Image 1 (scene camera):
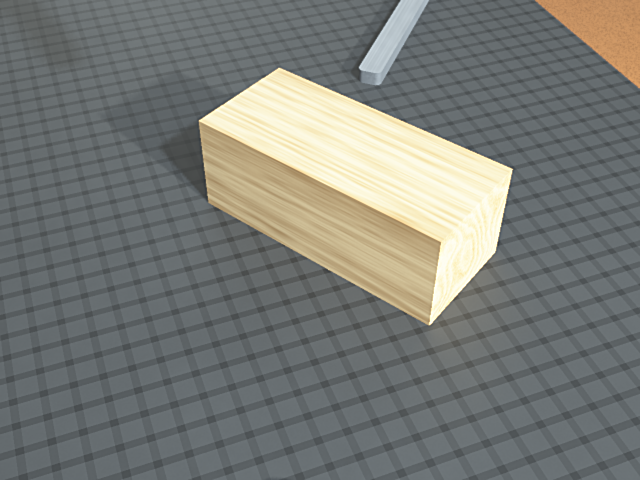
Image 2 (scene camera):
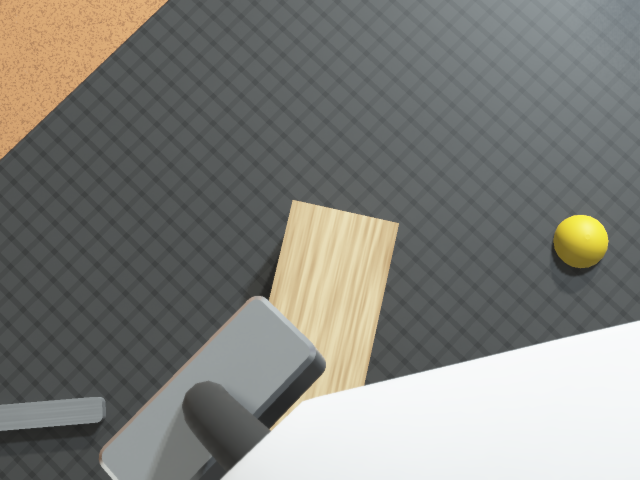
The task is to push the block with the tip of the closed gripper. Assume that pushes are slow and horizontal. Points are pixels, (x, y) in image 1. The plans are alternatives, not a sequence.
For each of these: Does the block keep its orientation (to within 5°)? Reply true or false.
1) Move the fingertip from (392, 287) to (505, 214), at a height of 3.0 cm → false
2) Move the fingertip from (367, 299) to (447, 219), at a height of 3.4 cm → false
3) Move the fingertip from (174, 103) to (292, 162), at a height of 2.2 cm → true
